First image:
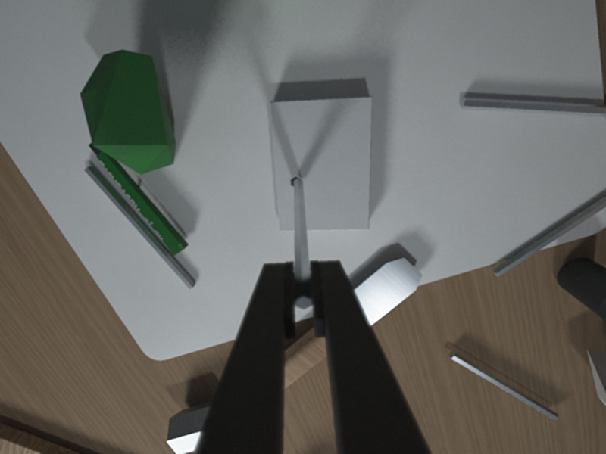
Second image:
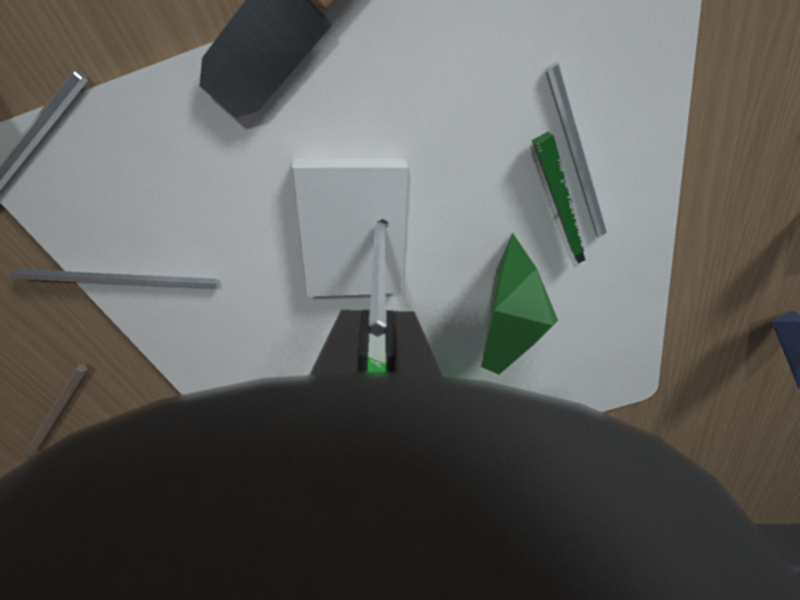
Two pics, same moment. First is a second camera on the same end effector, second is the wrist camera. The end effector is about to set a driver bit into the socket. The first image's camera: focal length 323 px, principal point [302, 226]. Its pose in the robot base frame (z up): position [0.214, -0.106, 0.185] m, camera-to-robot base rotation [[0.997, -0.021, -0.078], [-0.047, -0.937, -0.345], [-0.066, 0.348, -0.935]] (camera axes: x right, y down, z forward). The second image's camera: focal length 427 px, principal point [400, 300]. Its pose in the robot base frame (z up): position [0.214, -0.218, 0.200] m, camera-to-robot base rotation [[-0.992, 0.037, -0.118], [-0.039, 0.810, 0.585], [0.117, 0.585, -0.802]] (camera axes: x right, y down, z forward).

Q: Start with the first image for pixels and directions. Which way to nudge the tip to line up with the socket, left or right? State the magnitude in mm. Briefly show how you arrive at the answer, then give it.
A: Tip at [298, 182], socket at [295, 181]
Gap along the axis ≈ 1.8 mm
Pushed straight in, it lands at [298, 181]
Its miss has a component of 2.7 px right
Scale that way ≈ 2.14 px/mm
Offset = 2.7 / 2.14 = 1.3 mm
Answer: Left, 1.3 mm
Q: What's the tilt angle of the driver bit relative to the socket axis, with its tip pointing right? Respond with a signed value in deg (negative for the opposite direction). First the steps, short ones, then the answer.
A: Tip at [298, 182]
50 mm back along its center line: [300, 237]
If it were straight, that would be at [285, 217]
The difference has a component of 14.5 px right
At about 3.1 px/mm, that's 14.5 / 3.1 = 4.7 mm
Its back end leans asin(4.7 / 50) = 5° that way, so its tip points left
Answer: -5
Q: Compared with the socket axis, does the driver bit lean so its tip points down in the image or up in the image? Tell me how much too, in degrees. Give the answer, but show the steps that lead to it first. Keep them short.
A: Tip at [298, 182]
50 mm back along its center line: [300, 237]
If it were straight, that would be at [285, 217]
The difference has a component of 20.7 px down in the image
At about 2.91 px/mm, that's 20.7 / 2.91 = 7.1 mm
Its back end leans asin(7.1 / 50) = 8° that way, so its tip points up in the image
Answer: Up, 8 degrees
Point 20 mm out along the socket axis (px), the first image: [291, 192]
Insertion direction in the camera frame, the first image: [0.07, -0.35, 0.94]
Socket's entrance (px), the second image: [382, 225]
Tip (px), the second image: [379, 227]
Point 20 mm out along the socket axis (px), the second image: [386, 248]
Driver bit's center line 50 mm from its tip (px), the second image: [378, 277]
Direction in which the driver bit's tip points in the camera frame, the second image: [-0.04, -0.46, 0.89]
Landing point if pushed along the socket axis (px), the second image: [379, 225]
